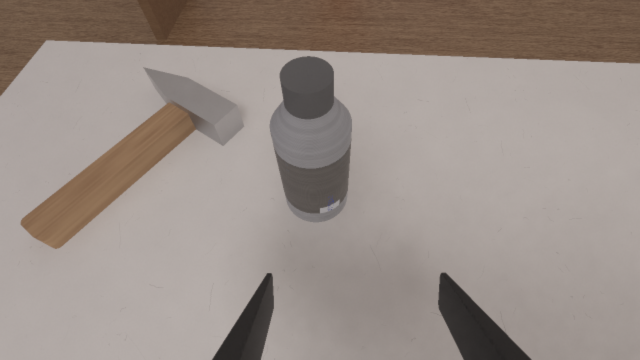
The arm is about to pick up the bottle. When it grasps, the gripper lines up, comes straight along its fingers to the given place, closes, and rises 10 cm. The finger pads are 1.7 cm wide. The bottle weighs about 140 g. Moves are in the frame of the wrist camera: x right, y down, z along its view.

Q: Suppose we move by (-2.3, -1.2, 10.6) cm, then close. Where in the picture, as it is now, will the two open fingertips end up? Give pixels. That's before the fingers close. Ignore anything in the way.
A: (261, 227) and (358, 227)

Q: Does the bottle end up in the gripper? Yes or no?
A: No

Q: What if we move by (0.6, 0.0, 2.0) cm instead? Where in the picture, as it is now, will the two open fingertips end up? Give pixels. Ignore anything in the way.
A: (291, 276) and (437, 276)

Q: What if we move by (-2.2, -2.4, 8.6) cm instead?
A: (258, 214) and (362, 213)
